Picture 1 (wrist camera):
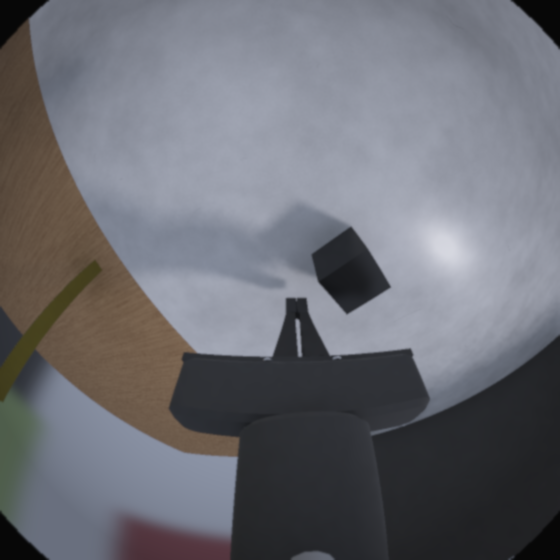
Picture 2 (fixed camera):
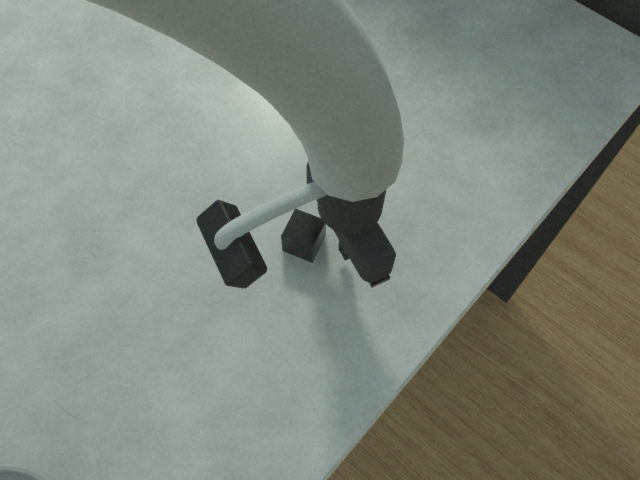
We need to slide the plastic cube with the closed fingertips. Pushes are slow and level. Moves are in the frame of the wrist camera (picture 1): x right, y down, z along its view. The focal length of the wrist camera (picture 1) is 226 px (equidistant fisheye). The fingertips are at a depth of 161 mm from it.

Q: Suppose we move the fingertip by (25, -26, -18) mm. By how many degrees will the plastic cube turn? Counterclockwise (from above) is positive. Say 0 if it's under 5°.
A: -22

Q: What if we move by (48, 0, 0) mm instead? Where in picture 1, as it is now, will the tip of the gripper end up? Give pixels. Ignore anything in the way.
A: (359, 300)

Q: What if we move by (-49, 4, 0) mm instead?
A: (228, 306)

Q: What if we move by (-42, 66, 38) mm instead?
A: (248, 366)
